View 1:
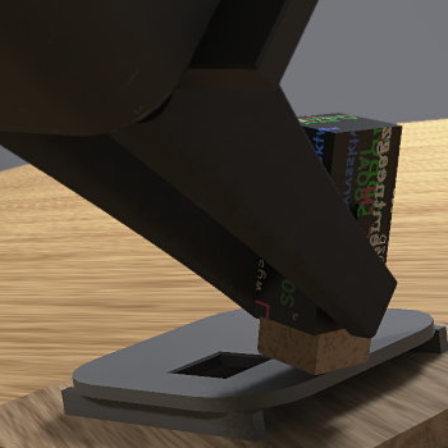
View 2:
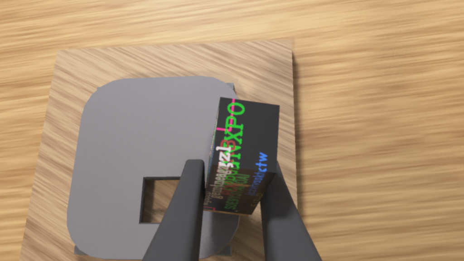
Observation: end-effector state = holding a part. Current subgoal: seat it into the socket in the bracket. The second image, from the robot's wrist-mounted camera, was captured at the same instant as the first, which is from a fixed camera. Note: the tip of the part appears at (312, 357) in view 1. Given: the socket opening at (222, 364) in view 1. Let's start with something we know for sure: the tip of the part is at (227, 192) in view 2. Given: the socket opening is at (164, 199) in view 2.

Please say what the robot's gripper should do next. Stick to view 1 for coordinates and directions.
Swing the part's back end 13° left and 5° away from the camera, pivoting on its tip. Roll it 4° counterclockwise, as seen from its back end. Move the part 19 mm left and 14 mm away from the camera. Then push it straight in.
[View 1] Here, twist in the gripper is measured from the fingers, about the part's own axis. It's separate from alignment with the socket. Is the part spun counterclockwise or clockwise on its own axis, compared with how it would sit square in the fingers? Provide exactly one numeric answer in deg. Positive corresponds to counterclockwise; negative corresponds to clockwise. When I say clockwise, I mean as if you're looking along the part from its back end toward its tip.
-5
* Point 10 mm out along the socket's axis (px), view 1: (215, 320)
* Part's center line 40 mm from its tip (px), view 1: (332, 167)
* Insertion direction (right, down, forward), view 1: [0.17, 0.97, 0.19]
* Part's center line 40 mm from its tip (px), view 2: (242, 147)
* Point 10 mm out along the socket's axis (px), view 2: (157, 193)
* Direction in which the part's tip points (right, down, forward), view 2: [-0.12, 0.43, 0.89]
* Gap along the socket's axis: 2 mm
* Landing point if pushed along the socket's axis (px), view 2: (228, 193)
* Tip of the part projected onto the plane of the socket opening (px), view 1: (313, 369)
